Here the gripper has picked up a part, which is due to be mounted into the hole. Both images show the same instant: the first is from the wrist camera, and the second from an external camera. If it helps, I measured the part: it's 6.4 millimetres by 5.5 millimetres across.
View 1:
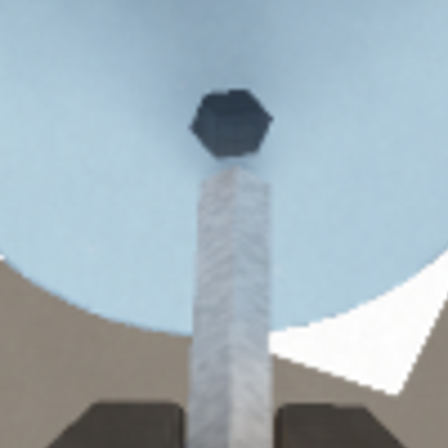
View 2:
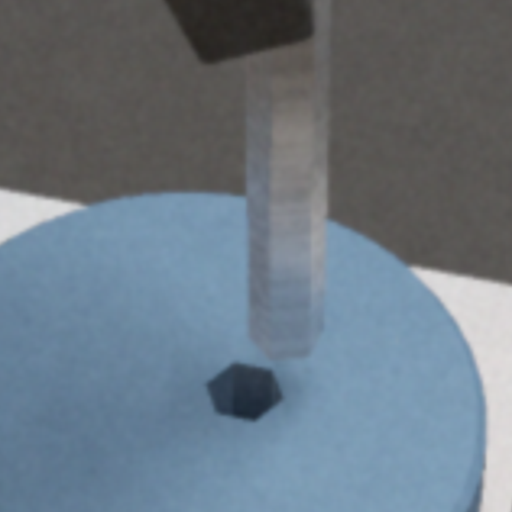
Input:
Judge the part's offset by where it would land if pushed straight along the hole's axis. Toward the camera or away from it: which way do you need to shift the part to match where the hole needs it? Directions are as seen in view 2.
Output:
Toward
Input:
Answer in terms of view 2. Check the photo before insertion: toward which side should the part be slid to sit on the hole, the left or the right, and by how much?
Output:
The left, 3 mm
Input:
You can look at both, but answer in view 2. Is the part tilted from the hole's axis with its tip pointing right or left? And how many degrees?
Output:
0 deg
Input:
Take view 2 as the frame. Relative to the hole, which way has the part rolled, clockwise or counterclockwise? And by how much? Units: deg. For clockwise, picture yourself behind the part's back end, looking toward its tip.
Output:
21 deg counterclockwise
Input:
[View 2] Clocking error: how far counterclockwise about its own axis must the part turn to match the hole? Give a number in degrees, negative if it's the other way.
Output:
-21
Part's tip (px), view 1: (234, 199)
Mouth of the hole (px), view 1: (231, 124)
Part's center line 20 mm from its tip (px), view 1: (231, 330)
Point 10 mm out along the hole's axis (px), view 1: (231, 182)
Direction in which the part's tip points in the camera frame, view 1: [-0.01, -0.41, 0.91]
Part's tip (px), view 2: (285, 337)
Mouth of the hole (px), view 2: (244, 391)
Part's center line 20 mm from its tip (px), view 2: (287, 173)
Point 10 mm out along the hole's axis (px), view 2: (244, 313)
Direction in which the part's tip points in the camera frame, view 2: [0.02, 0.71, 0.71]
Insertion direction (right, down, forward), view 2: [0.01, 0.72, 0.70]
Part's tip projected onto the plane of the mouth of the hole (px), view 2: (285, 385)
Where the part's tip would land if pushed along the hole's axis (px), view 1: (234, 162)
